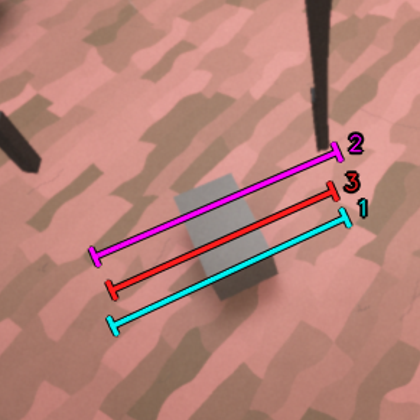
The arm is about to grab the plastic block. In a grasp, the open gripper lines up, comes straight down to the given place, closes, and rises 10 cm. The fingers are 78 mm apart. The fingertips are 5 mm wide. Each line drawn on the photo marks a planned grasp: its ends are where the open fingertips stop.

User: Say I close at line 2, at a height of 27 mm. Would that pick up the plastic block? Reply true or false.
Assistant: false
